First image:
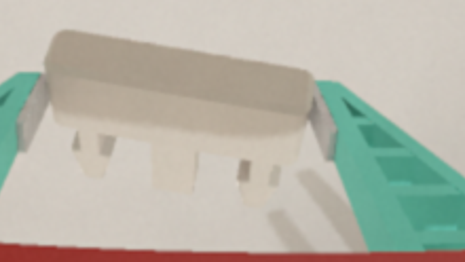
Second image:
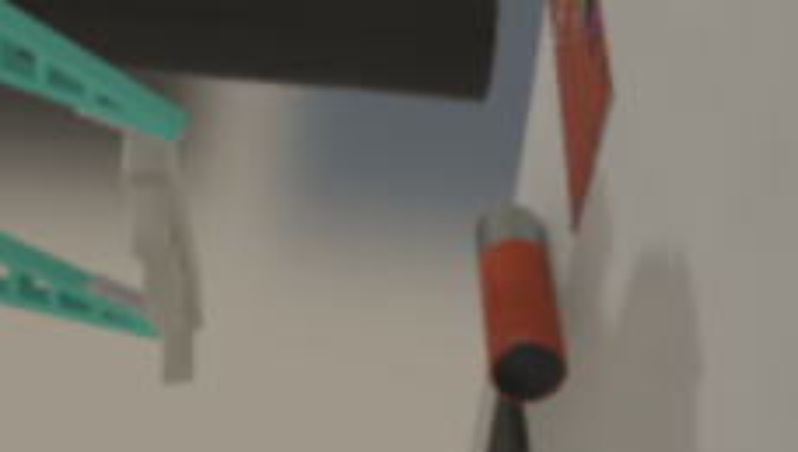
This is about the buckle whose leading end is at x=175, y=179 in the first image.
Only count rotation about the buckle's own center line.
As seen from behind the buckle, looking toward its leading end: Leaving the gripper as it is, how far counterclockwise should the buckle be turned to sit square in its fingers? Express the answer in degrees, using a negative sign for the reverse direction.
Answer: 10
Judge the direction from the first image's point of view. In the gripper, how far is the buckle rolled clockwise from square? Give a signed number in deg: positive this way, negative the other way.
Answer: 10
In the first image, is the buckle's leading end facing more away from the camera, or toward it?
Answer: away
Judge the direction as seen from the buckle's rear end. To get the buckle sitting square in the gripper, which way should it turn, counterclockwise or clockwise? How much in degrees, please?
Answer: 10° counterclockwise
